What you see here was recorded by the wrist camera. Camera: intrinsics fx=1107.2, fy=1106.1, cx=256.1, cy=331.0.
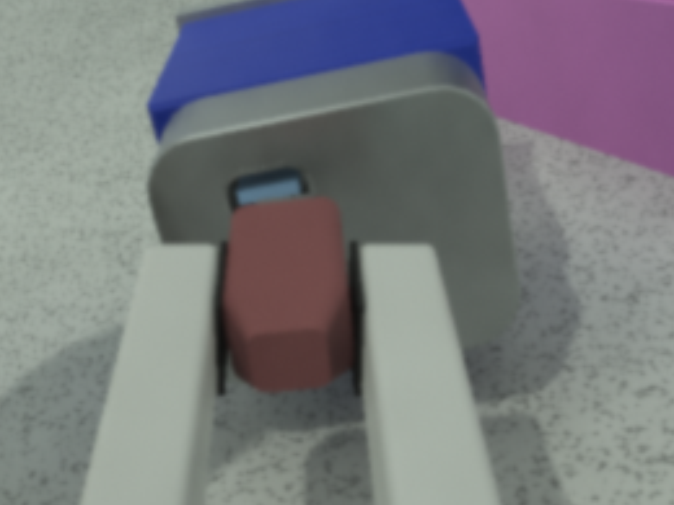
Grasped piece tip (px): x=288, y=217
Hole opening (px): x=268, y=194
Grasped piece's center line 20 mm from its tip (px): x=289, y=285
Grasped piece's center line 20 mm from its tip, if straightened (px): x=284, y=282
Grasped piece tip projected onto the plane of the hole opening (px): x=290, y=193
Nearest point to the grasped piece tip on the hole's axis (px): x=265, y=218
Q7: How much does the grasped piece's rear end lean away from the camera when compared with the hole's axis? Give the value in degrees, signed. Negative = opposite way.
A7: 1
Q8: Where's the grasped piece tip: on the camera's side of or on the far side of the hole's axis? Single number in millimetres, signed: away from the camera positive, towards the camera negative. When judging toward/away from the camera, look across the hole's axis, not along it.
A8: -0.5
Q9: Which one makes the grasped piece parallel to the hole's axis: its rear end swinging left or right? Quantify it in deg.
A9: Left, 2°
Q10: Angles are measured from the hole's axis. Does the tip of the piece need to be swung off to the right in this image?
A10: Yes.
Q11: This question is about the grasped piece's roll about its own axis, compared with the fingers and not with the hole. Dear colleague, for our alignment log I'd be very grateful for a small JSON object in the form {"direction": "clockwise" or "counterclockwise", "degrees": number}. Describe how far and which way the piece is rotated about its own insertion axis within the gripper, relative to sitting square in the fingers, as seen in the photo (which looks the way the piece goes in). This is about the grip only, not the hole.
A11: {"direction": "counterclockwise", "degrees": 7}
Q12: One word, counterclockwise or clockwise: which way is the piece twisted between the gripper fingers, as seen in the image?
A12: counterclockwise
